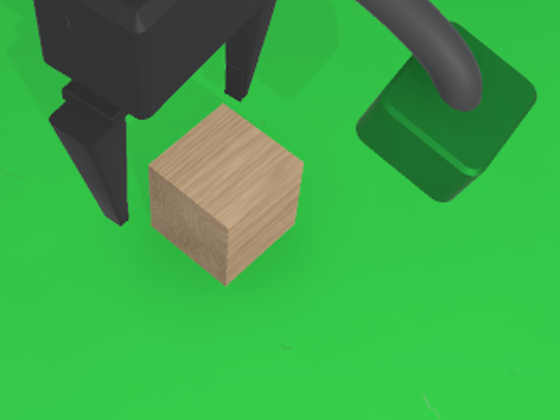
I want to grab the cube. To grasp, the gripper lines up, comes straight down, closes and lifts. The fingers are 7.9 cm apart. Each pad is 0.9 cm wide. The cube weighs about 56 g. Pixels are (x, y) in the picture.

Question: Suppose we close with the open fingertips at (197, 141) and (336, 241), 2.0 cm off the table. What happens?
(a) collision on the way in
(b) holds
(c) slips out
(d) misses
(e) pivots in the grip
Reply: b
